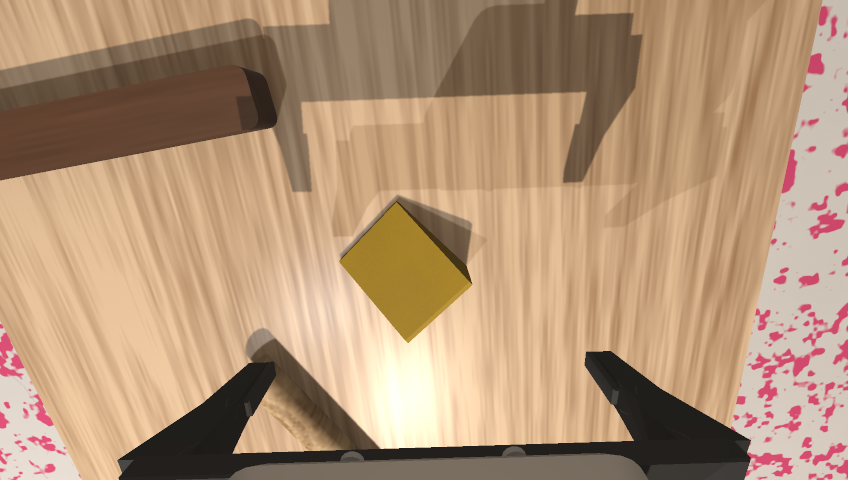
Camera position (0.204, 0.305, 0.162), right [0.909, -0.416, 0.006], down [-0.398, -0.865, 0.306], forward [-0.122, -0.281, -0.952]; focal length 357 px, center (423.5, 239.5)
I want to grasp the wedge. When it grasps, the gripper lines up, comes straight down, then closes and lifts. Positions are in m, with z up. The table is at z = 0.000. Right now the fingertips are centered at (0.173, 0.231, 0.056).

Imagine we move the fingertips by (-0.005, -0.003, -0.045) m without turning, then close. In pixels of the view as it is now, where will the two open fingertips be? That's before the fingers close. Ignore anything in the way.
(306, 315) and (534, 307)

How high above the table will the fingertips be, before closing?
0.011 m

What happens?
It slips out as the fingers close.
